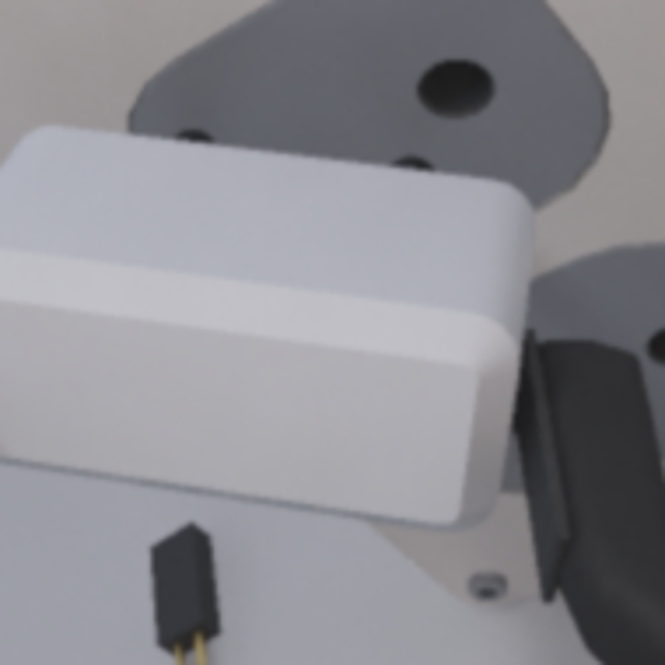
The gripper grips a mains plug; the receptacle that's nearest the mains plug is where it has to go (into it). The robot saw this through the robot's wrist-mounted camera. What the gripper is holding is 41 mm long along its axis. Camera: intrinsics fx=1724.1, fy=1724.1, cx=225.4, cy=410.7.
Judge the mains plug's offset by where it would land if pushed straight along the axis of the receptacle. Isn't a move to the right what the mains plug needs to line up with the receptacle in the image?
Yes

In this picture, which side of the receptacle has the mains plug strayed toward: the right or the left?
It has strayed toward the left.

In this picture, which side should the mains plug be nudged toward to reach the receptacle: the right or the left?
It should be nudged toward the right.

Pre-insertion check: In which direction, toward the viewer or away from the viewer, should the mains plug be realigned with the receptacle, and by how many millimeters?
Toward the viewer, 0.9 mm

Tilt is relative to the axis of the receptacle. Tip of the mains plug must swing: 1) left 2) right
1

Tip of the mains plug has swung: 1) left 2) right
2

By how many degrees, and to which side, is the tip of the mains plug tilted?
7° to the right

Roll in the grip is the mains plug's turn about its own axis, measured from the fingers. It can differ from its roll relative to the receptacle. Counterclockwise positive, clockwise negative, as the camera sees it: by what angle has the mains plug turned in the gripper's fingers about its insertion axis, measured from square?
-3°

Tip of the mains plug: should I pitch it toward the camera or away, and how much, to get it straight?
Toward, 19°

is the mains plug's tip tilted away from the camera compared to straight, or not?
yes

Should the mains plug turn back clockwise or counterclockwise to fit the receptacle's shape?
counterclockwise

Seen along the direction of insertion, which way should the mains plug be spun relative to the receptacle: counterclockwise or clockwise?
It should be spun counterclockwise.
